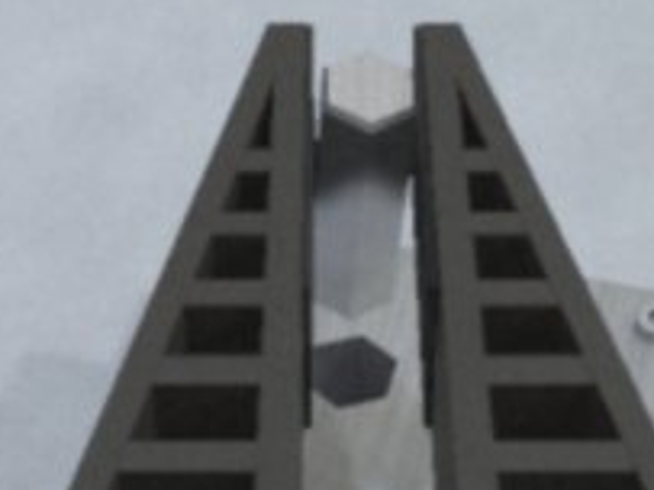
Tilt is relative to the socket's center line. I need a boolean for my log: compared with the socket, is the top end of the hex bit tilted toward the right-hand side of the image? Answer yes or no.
yes
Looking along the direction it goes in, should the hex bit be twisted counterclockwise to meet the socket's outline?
No.
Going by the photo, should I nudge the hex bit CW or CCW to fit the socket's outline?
Nudge it 14.7° CW.
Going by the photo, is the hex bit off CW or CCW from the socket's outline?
It's off 14.7° CCW.
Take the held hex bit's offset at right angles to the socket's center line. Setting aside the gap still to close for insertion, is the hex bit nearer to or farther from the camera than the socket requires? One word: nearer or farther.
nearer
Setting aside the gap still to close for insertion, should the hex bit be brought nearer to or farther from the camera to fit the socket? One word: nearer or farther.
farther
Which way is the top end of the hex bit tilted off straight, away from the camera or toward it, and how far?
Toward the camera, 7.7 degrees
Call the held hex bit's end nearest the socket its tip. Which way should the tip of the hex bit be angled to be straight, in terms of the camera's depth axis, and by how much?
Toward the camera, 7.7°
